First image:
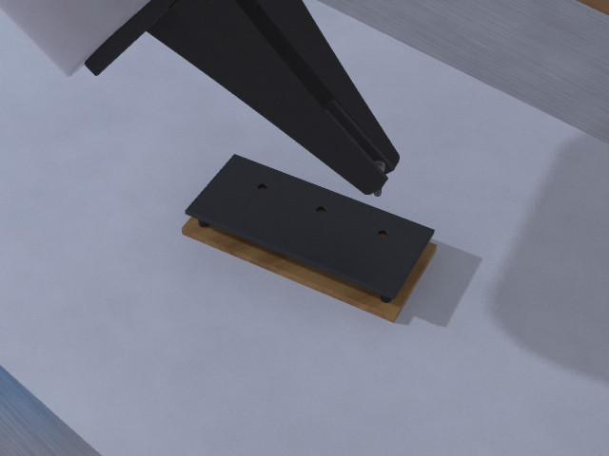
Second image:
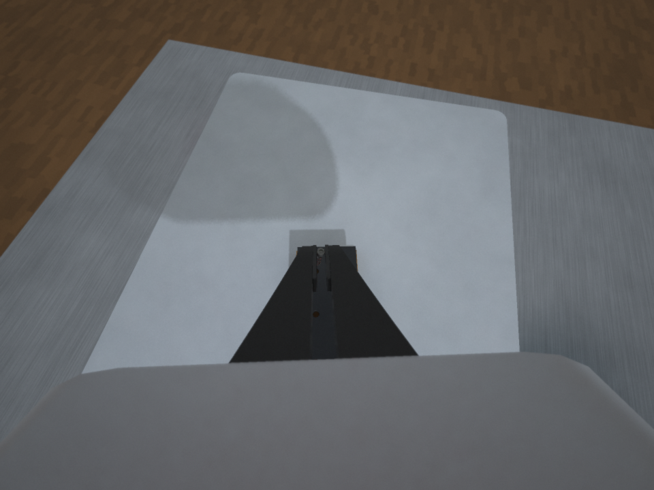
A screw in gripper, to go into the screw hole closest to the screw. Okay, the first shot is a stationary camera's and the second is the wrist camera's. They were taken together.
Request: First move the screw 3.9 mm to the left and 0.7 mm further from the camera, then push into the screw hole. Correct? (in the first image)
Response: Not yet. That move goes the wrong way. Tilt the screw's top 6 degrees further from the camera, pivoting on its tip. Shift the screw 3.9 mm to the right and 0.7 mm further from the camera. Then push it straight in.
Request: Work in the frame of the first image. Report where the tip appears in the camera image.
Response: (377, 194)
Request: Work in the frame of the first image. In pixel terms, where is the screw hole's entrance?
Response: (382, 233)
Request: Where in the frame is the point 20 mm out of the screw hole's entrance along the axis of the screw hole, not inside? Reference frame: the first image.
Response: (386, 200)
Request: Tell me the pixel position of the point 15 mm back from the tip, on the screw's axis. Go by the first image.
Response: (378, 169)
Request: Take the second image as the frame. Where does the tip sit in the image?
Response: (317, 263)
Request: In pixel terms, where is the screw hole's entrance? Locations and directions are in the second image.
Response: (315, 271)
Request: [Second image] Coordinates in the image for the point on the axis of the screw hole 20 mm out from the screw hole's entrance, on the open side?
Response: (314, 260)
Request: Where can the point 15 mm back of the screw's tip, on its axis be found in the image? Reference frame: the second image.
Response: (320, 253)
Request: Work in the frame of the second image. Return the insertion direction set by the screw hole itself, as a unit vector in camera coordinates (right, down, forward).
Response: [-0.01, 0.41, 0.91]
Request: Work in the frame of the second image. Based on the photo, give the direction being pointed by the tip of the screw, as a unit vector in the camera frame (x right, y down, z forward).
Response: [-0.12, 0.42, 0.90]
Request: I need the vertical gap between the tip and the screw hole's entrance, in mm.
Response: 23.7 mm
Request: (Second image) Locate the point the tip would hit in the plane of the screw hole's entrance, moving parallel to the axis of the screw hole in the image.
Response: (318, 275)
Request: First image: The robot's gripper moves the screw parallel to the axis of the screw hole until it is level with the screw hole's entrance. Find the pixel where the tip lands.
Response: (373, 233)
